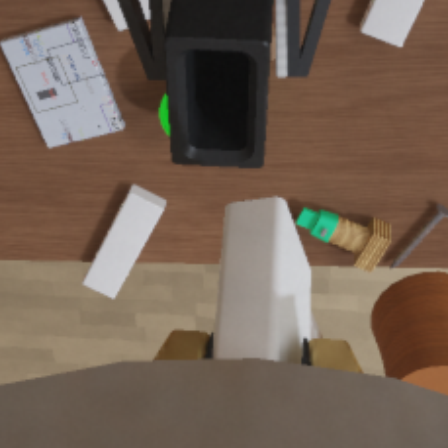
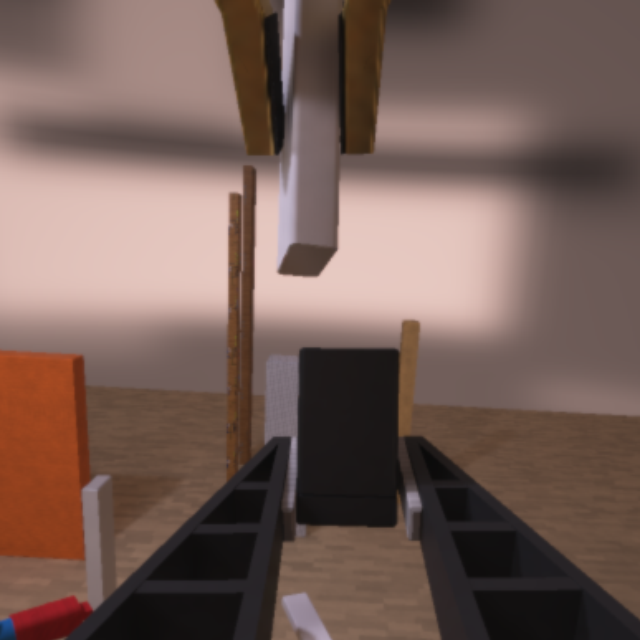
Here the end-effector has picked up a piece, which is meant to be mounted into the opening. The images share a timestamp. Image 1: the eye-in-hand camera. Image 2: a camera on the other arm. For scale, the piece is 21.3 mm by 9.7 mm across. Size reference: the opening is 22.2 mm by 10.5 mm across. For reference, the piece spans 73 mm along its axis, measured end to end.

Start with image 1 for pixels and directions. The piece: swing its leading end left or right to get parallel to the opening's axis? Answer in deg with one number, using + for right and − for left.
0.1
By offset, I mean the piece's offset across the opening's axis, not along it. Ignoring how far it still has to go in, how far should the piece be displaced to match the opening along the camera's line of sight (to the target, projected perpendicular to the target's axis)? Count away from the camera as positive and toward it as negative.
-8.6 mm
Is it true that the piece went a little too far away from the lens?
Yes
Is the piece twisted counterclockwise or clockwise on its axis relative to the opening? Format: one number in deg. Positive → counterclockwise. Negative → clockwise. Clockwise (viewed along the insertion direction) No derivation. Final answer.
16.4
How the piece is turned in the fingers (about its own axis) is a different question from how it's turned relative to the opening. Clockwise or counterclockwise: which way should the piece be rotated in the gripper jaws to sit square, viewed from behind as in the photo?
Clockwise
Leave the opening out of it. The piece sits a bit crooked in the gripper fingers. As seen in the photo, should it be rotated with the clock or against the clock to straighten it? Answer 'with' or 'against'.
with
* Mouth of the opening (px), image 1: [216, 109]
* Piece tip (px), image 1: [269, 240]
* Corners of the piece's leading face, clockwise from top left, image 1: [222, 202], [283, 194], [312, 274], [257, 280]
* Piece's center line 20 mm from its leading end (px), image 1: [264, 345]
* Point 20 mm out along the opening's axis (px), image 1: [206, 195]
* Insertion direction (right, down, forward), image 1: [0.07, -0.78, 0.62]
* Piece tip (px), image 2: [305, 262]
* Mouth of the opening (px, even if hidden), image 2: [351, 357]
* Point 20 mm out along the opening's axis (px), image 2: [353, 253]
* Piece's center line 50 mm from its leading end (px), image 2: [310, 36]
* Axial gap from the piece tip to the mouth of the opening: 20.8 mm
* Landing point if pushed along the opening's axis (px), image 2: [303, 361]
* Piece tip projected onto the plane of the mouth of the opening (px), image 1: [274, 150]
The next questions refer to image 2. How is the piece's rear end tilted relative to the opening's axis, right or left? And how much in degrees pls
Right, 0.1 degrees
